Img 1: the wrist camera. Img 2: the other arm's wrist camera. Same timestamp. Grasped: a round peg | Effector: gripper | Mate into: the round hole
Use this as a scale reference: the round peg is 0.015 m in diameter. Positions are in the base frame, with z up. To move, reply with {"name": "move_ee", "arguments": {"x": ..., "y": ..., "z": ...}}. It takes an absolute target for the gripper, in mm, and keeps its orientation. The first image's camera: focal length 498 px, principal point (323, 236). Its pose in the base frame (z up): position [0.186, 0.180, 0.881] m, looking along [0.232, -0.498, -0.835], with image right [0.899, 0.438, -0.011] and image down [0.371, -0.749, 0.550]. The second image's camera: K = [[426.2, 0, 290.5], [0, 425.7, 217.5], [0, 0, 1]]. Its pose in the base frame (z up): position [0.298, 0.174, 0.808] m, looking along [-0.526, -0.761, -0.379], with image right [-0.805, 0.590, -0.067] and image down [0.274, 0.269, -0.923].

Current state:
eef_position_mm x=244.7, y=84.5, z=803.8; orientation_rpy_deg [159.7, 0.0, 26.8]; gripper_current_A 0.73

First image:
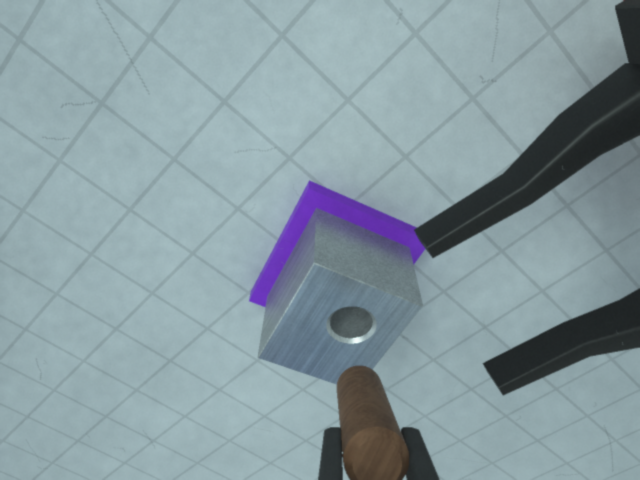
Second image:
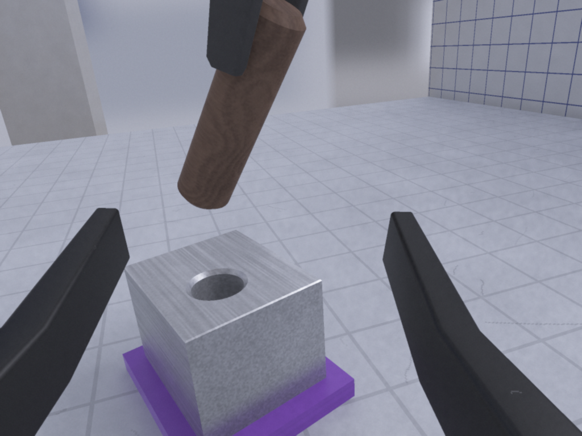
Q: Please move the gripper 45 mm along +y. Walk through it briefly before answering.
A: Now at x=244.7, y=84.5, z=803.8
Move by x=0.0, y=45.0, z=0.0
x: 244.7 + 0.0 = 244.7
y: 84.5 + 45.0 = 129.5
z: 803.8 + 0.0 = 803.8
Answer: {"name": "move_ee", "arguments": {"x": 244.7, "y": 129.5, "z": 803.8}}
